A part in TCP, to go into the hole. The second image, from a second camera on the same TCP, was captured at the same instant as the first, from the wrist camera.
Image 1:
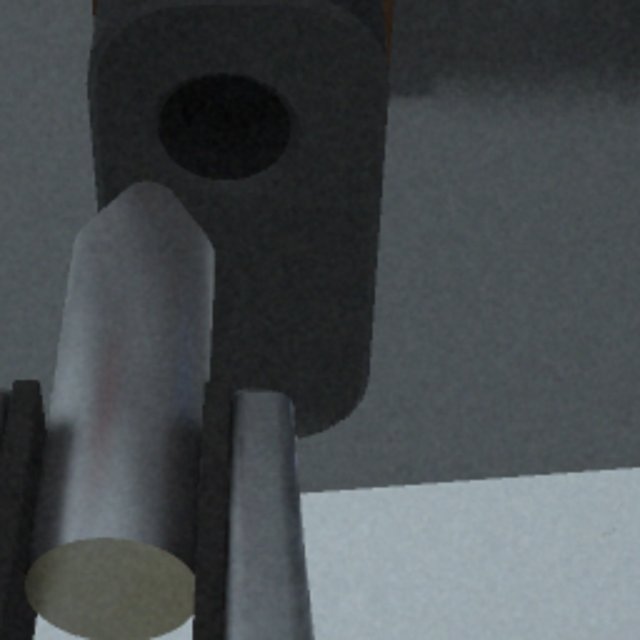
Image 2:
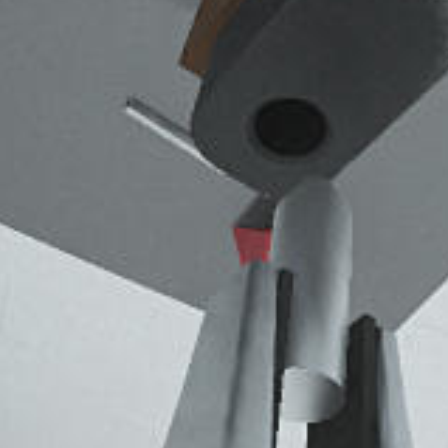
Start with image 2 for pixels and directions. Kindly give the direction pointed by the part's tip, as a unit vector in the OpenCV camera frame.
[0.03, -0.66, 0.75]
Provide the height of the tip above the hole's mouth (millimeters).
10 mm
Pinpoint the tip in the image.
[316, 187]
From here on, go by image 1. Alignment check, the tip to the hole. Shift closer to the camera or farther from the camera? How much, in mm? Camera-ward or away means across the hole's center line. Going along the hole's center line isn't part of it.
Closer, 1 mm
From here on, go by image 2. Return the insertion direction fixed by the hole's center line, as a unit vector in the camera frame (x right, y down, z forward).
[0.03, -0.66, 0.75]
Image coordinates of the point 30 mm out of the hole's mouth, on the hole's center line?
[273, 248]
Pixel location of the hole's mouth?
[289, 132]
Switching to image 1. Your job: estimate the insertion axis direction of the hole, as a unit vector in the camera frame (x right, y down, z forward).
[0.03, -0.66, 0.75]
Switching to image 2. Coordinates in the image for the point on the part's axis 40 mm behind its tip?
[300, 370]
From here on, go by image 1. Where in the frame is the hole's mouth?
[224, 136]
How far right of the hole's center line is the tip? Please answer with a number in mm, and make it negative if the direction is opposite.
-7
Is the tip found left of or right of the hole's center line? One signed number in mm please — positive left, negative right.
7
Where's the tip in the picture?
[148, 203]
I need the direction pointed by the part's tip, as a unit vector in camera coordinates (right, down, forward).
[0.03, -0.66, 0.75]
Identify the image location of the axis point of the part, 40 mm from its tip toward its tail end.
[117, 541]
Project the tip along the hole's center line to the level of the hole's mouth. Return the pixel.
[155, 136]
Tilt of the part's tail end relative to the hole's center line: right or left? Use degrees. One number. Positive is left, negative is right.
0
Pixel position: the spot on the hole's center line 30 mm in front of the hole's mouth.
[215, 351]
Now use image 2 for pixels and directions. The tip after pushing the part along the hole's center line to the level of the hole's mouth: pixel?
[319, 151]
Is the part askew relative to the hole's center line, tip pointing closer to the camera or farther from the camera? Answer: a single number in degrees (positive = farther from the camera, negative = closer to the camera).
0
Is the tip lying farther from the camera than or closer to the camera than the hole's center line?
Farther
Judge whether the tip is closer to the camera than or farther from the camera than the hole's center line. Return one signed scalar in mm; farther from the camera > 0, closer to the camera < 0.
4
